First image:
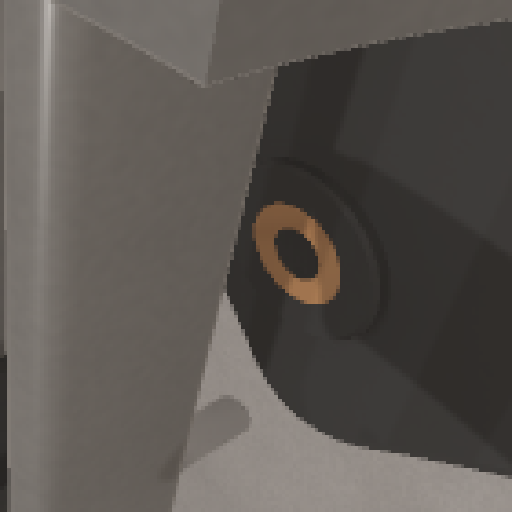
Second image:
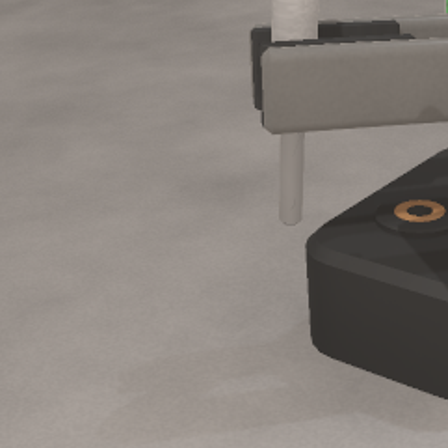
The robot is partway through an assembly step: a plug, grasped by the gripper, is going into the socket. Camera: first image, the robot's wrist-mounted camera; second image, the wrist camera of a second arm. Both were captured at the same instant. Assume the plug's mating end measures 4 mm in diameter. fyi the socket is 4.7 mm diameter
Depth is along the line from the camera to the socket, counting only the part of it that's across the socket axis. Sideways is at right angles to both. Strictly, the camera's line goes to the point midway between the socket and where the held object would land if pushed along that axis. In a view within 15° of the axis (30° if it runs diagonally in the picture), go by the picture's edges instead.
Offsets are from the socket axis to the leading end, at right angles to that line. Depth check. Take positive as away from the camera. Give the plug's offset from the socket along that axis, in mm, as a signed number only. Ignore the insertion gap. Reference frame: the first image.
+20.4
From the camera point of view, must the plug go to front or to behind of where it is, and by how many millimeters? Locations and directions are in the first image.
To front, 20.4 mm
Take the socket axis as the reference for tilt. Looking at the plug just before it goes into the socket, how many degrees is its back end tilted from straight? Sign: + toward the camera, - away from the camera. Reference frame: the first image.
+5°
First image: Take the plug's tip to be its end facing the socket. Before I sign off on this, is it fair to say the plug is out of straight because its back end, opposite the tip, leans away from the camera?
No
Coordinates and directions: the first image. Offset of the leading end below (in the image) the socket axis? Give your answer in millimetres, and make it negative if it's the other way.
+10.0
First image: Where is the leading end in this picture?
(238, 411)
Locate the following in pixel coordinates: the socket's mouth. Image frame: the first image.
(296, 254)
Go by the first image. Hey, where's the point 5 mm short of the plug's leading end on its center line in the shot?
(200, 433)
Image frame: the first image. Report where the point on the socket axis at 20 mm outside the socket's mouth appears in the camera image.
(89, 354)
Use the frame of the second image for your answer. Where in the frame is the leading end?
(290, 221)
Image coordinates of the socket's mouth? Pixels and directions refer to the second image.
(419, 210)
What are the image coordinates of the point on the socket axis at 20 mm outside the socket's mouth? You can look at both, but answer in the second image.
(419, 101)
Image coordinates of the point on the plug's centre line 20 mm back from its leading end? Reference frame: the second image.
(292, 113)
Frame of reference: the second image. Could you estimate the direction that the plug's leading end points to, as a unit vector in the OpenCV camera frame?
[-0.03, 0.85, 0.53]
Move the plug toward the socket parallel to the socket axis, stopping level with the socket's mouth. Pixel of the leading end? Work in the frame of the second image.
(290, 222)
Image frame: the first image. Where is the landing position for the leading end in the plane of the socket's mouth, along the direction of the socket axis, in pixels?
(240, 410)
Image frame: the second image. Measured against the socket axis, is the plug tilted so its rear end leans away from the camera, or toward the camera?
toward
